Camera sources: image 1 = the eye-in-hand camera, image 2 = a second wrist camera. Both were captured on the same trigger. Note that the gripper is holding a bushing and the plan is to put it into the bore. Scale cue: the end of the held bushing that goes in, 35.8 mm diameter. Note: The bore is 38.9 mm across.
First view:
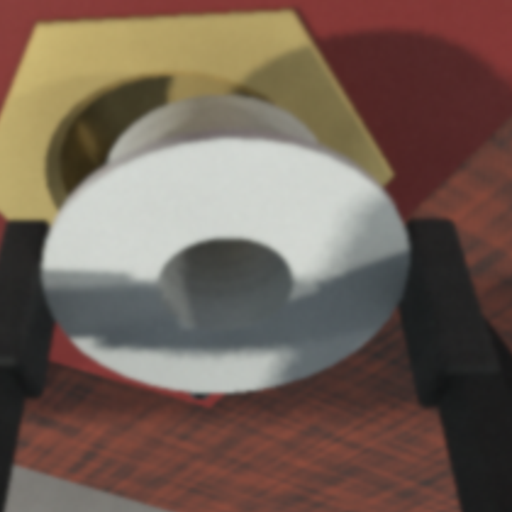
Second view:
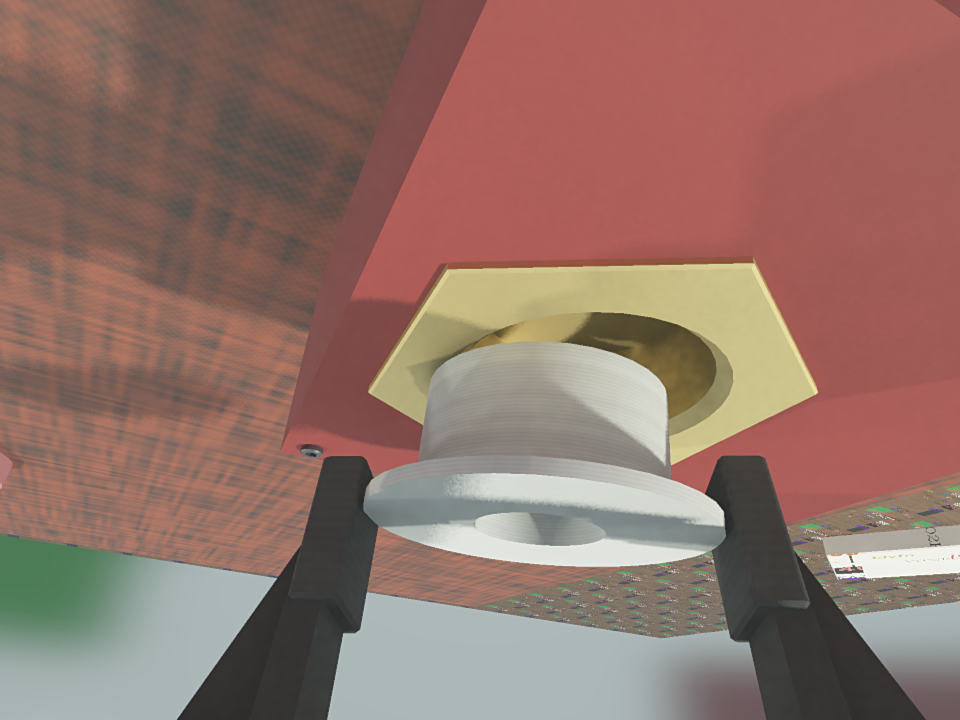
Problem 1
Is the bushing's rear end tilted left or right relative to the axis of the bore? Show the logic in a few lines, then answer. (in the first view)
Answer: Leading end at [215, 190]
10 mm back along its center line: [219, 234]
If it were straight, that would be at [216, 237]
The difference has a component of 3.2 px right
At about 6.86 px/mm, that's 3.2 / 6.86 = 0.5 mm
Its rear end leans asin(0.5 / 10) = 3° that way, so its leading end points left
Answer: right
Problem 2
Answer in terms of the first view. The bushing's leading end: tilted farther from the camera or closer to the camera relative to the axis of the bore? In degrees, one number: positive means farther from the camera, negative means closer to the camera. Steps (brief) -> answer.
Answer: If it were straight, the bushing would be seen about 43° from end-on
It's seen about 41° from end-on
Its rear end leans 43 - 41 = 2° closer to the camera, so its leading end points farther from the camera
Answer: 2
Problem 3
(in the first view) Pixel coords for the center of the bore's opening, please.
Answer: [177, 183]
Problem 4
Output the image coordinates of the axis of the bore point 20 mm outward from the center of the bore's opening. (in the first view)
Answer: [173, 283]
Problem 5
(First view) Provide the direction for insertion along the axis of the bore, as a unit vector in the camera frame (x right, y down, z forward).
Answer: [0.04, -0.60, 0.80]
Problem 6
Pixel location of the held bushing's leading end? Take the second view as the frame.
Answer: [545, 400]
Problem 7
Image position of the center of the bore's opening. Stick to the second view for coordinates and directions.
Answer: [584, 394]
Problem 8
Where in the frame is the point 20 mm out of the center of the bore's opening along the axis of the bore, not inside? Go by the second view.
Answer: [589, 523]
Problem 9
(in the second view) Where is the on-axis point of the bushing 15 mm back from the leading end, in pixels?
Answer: [540, 497]
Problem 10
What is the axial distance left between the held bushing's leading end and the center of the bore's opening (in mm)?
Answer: 1.4 mm
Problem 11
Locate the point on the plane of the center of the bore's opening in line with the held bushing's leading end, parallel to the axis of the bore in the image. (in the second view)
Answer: [545, 393]
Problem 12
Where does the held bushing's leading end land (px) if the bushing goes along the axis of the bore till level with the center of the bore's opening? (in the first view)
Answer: [214, 184]
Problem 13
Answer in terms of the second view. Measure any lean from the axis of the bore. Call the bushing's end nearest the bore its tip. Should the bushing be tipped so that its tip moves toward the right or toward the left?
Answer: Its tip should move toward the left.
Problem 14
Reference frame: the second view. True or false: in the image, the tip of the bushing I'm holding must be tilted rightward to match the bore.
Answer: False
